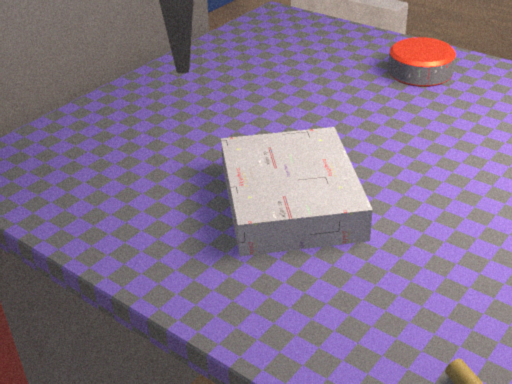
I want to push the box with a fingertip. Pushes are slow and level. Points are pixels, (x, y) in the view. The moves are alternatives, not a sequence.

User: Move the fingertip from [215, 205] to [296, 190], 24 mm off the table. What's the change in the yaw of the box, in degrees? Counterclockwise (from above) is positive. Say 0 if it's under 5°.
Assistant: 12

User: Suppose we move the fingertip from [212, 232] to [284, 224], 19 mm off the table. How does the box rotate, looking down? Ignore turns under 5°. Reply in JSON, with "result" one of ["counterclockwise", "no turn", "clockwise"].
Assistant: {"result": "counterclockwise"}

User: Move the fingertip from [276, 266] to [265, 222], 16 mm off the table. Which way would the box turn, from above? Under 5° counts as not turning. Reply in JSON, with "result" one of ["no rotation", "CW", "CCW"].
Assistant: {"result": "CW"}

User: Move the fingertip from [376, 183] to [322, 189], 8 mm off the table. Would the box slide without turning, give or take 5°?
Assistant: Yes.

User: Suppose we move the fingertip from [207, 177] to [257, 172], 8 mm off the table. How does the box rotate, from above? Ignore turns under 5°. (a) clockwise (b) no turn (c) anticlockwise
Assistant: a

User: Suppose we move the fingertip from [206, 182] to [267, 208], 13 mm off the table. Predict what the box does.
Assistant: It slides, and turns counterclockwise by about 15° (seen from above).

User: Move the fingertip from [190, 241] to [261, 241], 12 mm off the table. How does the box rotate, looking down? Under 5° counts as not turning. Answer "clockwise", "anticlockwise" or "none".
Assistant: anticlockwise

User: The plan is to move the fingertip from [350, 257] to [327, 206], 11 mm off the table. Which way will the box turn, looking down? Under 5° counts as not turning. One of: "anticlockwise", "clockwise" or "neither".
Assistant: anticlockwise

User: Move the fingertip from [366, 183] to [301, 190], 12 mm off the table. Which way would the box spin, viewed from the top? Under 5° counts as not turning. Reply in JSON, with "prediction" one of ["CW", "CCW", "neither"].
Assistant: {"prediction": "neither"}

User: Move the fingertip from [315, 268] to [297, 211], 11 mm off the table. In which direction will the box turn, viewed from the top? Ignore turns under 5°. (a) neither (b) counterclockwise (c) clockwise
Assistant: a

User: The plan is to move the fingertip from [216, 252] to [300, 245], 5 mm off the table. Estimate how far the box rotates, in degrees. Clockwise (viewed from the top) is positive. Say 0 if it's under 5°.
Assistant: -29
